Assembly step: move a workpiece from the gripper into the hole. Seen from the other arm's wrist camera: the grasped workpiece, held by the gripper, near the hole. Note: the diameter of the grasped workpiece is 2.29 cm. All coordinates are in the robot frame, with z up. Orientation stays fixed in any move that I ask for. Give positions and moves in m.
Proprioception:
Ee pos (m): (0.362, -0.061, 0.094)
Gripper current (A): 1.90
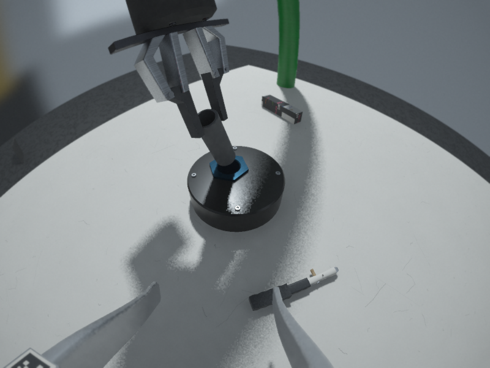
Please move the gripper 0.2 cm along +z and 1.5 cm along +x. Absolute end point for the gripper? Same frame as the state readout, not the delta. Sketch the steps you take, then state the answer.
Now at (0.362, -0.061, 0.094)
Move by (0.015, 0.000, 0.002)
x: 0.362 + 0.015 = 0.377
y: -0.061 + 0.000 = -0.061
z: 0.094 + 0.002 = 0.096
So: (0.377, -0.061, 0.096)
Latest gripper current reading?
1.90 A
